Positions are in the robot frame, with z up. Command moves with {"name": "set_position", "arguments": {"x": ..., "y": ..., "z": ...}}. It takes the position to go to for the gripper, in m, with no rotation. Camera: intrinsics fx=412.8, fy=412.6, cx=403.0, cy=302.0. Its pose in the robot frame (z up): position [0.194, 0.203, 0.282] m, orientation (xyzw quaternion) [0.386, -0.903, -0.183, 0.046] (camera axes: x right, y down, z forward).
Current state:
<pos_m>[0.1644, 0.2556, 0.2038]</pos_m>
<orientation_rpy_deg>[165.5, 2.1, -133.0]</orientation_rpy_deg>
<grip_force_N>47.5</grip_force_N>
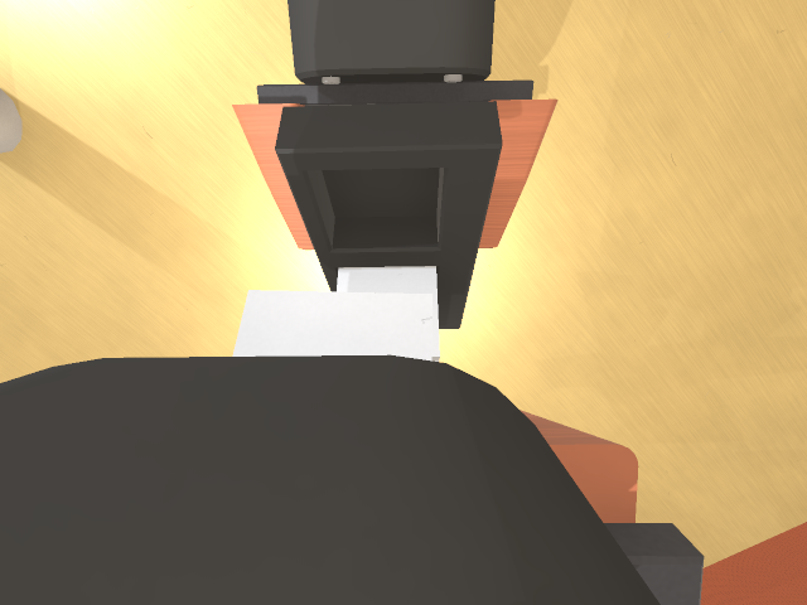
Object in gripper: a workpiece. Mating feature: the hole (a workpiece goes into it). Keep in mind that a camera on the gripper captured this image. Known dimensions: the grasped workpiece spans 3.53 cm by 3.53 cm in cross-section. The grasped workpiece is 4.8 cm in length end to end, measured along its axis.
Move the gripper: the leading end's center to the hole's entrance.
{"name": "set_position", "arguments": {"x": 0.1762, "y": 0.2404, "z": 0.1660}}

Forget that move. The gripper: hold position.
{"name": "set_position", "arguments": {"x": 0.1644, "y": 0.2556, "z": 0.2038}}
